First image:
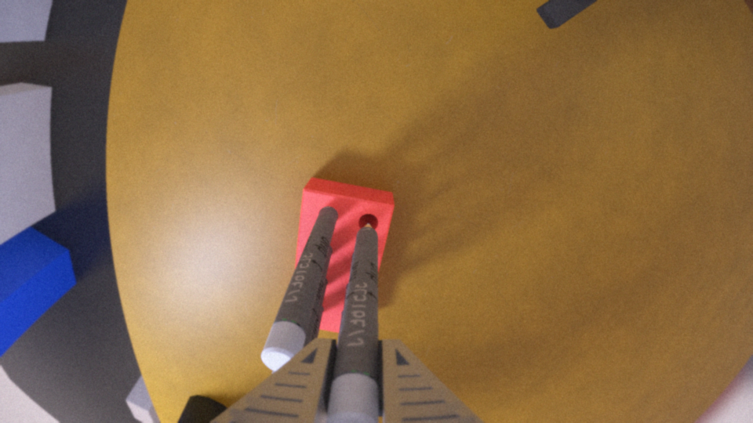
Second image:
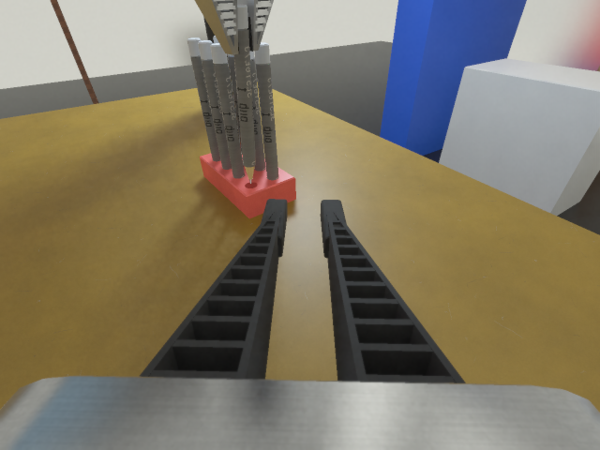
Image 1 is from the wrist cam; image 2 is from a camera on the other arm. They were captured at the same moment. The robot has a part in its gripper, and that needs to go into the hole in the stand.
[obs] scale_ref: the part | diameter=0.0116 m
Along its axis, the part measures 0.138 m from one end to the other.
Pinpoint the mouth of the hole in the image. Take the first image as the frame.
(368, 222)
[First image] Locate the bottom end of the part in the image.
(368, 224)
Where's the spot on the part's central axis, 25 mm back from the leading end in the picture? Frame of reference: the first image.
(366, 239)
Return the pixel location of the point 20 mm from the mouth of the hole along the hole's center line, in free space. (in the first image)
(367, 237)
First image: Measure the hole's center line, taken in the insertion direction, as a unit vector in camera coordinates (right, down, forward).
[0.00, -0.37, 0.93]
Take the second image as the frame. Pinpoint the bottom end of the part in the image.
(250, 183)
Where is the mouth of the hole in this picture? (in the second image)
(251, 185)
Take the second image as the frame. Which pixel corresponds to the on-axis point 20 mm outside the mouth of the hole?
(248, 166)
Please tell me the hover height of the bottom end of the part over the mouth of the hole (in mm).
2.1
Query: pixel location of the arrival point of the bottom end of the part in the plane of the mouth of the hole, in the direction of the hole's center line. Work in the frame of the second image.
(251, 185)
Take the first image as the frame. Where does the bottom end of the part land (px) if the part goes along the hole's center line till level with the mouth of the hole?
(368, 222)
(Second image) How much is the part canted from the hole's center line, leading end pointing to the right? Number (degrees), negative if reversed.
-3
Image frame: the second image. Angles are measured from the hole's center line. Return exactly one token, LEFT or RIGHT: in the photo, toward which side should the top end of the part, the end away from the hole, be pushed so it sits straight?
LEFT
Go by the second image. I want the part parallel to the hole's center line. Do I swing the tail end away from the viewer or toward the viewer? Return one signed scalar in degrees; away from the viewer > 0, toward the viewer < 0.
4
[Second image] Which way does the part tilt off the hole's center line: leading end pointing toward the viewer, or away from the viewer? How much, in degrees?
4° away
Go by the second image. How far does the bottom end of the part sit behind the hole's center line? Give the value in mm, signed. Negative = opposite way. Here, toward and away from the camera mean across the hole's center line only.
0.0
